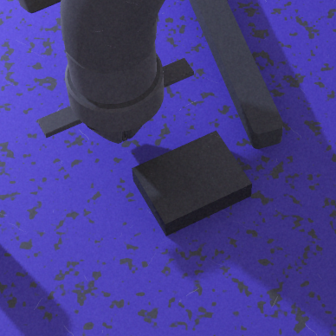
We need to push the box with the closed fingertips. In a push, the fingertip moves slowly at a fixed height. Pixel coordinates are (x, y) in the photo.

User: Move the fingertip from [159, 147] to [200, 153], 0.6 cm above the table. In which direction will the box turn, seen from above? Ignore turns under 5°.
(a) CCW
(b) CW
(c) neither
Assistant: b
